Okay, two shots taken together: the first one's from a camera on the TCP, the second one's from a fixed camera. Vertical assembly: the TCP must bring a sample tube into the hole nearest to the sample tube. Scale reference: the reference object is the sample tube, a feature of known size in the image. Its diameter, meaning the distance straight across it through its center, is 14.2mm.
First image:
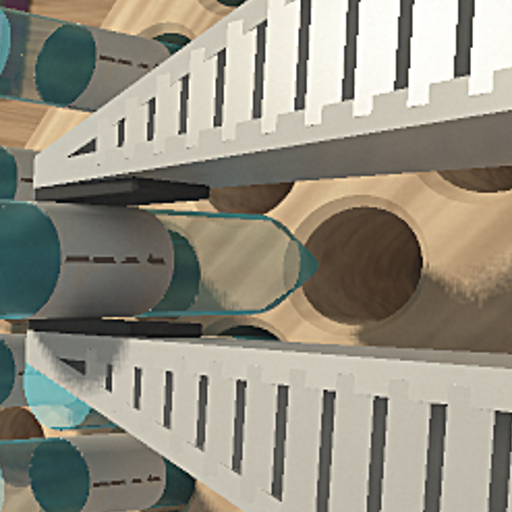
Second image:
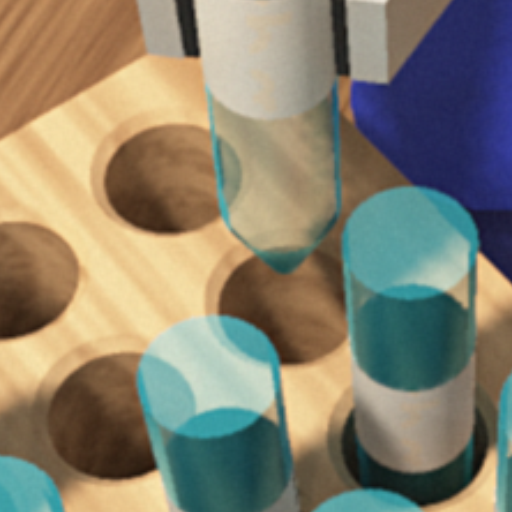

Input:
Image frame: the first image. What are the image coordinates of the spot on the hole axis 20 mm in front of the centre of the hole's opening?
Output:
(268, 260)
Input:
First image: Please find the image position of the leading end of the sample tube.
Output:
(306, 265)
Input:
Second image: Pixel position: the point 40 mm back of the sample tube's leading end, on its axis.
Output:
(269, 53)
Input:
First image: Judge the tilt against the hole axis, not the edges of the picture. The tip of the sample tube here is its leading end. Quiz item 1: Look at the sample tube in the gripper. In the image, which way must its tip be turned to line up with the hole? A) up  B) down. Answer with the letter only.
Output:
B
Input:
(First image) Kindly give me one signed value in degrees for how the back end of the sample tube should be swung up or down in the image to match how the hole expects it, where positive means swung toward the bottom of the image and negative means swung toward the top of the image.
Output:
-2°
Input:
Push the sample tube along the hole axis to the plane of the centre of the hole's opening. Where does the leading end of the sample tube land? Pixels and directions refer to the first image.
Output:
(344, 268)
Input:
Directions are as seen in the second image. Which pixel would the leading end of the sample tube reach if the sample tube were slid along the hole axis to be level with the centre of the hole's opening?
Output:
(290, 304)
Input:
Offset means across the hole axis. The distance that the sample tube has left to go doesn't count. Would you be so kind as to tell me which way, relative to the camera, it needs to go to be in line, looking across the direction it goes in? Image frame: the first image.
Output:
Toward the camera
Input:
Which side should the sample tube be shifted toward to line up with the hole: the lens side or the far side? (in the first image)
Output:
the lens side
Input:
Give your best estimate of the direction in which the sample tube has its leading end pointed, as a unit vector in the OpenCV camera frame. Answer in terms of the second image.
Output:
[-0.06, 0.51, 0.85]
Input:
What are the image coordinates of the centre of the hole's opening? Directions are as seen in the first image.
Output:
(350, 265)
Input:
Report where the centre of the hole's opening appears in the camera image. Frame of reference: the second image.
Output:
(288, 297)
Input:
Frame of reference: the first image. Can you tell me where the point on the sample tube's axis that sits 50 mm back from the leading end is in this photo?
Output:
(58, 261)
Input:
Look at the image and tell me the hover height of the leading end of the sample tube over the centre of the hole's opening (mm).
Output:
9.5 mm
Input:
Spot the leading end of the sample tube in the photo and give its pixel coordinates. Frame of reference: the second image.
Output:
(285, 262)
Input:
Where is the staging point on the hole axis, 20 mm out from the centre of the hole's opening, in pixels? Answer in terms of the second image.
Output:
(277, 206)
